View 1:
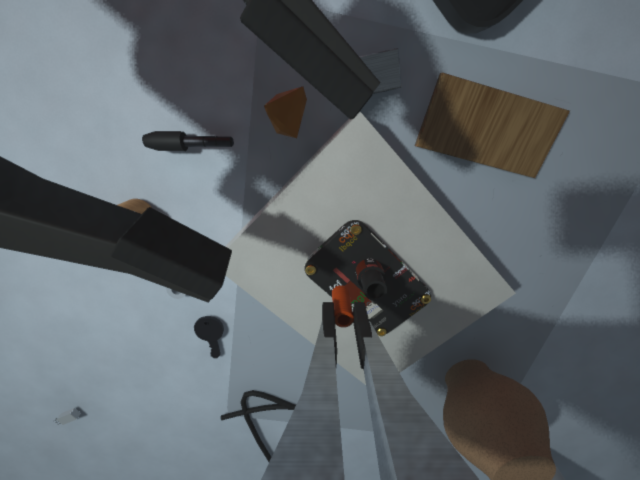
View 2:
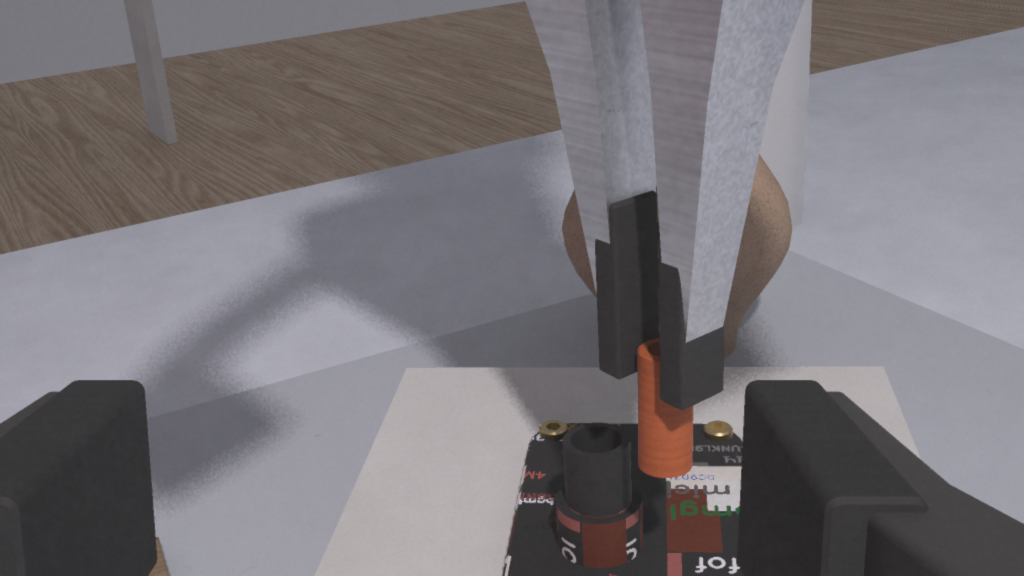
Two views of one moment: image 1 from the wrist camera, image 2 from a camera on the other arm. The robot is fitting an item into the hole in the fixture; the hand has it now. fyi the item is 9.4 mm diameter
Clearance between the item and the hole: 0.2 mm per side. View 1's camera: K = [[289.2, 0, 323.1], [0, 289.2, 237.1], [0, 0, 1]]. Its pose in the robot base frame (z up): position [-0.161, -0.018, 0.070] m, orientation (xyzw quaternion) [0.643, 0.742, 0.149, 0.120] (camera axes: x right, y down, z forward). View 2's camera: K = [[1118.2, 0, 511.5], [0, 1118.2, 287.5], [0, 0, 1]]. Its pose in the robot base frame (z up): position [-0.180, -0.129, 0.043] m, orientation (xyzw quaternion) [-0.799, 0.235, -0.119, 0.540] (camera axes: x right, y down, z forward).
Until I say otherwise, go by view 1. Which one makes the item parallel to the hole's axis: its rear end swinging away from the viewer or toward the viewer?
toward

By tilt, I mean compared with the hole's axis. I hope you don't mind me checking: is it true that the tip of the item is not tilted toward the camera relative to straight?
No

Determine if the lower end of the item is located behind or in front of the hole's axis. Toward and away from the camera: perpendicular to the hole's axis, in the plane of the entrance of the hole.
in front

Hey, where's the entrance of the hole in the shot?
(375, 291)

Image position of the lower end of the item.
(340, 292)

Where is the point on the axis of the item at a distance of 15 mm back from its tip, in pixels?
(342, 310)

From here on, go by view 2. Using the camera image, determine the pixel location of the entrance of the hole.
(596, 439)

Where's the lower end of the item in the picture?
(665, 463)

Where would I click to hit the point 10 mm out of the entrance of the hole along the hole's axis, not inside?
(594, 392)

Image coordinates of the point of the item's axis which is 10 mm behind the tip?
(665, 412)

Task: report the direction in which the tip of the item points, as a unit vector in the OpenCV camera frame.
[0.04, 0.93, 0.37]

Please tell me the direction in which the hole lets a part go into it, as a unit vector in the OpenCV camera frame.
[0.06, 0.92, 0.39]

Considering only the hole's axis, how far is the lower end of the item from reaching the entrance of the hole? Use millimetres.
4.1 mm

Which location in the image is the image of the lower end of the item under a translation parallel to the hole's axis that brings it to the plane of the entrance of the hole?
(665, 483)

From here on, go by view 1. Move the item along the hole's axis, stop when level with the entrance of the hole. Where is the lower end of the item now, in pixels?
(340, 288)
